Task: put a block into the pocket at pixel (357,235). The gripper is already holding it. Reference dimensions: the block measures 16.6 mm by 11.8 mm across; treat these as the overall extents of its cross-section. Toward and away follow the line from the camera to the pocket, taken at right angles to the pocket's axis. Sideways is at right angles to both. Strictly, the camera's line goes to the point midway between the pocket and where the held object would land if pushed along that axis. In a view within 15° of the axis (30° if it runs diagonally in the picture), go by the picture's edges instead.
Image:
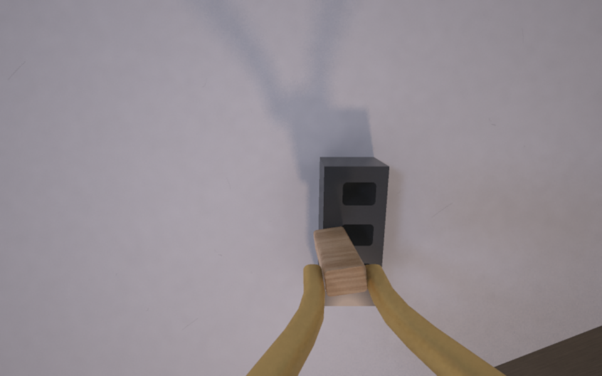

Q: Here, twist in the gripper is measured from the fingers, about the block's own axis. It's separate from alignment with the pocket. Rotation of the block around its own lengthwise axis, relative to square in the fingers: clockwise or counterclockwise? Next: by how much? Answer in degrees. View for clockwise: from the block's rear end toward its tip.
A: 8 degrees counterclockwise
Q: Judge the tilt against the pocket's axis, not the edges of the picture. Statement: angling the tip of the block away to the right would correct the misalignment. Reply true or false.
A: true
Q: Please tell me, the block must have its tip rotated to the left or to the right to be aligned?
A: To the right.
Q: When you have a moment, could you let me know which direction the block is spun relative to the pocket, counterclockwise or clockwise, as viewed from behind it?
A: Counterclockwise
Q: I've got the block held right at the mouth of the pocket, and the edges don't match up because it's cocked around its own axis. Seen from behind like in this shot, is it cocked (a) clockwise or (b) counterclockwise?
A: b
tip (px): (329, 238)
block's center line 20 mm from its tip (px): (335, 253)
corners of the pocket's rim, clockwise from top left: (341, 224), (374, 224), (372, 246), (340, 246)
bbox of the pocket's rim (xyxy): [340, 224, 374, 246]
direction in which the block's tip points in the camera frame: [-0.04, -0.21, 0.98]
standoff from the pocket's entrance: 1 mm
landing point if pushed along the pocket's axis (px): (329, 237)
